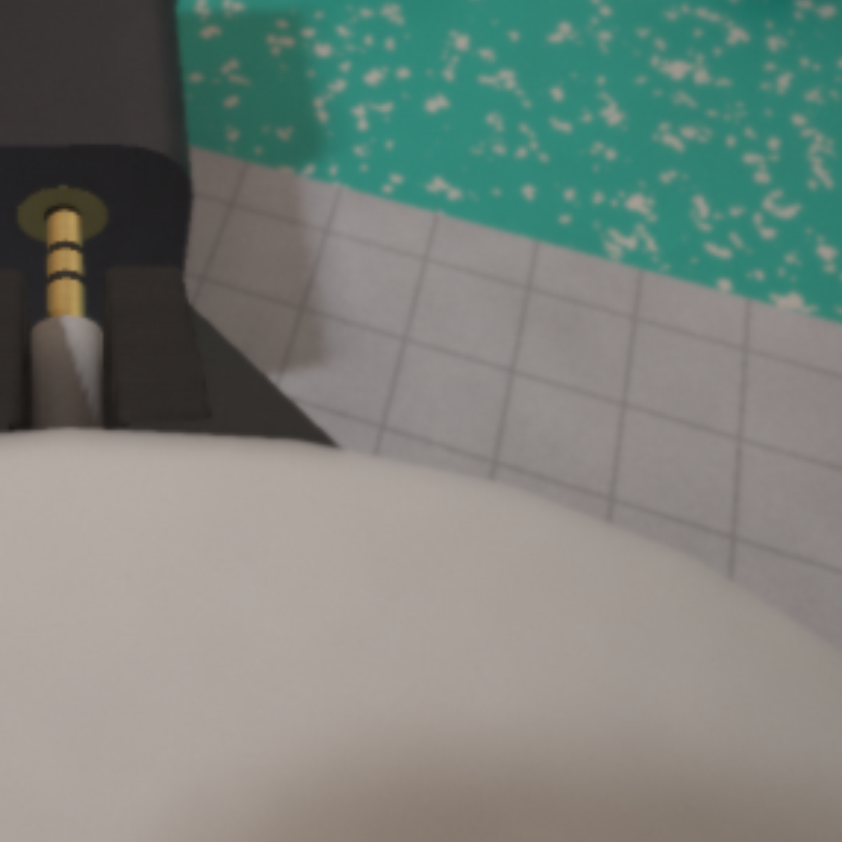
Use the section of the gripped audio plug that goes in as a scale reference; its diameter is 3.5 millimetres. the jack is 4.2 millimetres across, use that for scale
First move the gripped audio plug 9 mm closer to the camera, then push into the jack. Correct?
Not yet. That move goes the wrong way. Shift the gripped audio plug 9 mm farther from the camera. Then slide it straight in.
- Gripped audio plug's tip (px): [64, 217]
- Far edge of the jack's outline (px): [62, 227]
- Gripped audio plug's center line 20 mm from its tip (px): [67, 391]
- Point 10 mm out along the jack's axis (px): [63, 291]
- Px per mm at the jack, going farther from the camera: 5.6
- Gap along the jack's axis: 7 mm
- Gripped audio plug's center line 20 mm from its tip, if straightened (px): [66, 390]
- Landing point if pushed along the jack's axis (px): [63, 165]
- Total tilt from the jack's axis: 0 degrees
